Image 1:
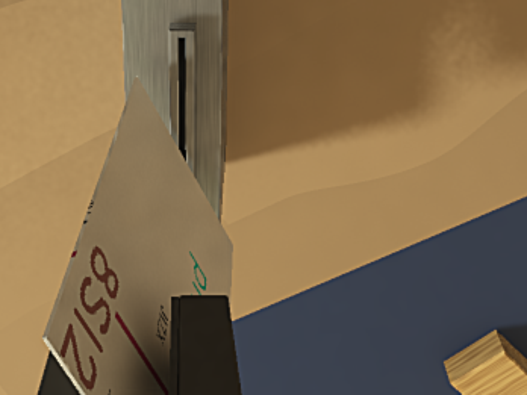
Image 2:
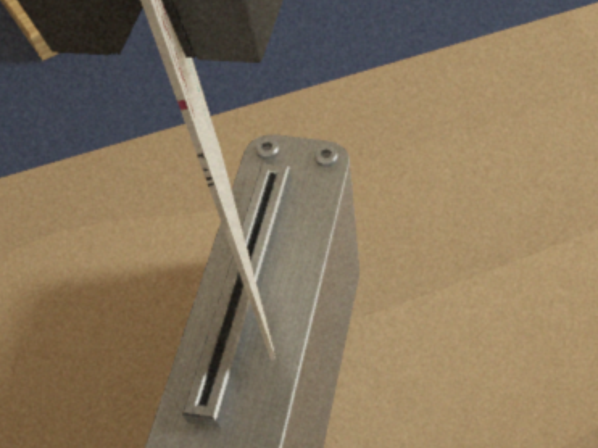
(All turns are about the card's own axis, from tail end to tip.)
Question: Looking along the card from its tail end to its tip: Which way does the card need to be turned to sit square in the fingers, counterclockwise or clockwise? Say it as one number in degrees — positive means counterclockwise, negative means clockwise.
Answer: -26.7

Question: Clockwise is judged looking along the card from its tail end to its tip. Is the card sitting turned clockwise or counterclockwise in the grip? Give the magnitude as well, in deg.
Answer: 26.7 degrees counterclockwise
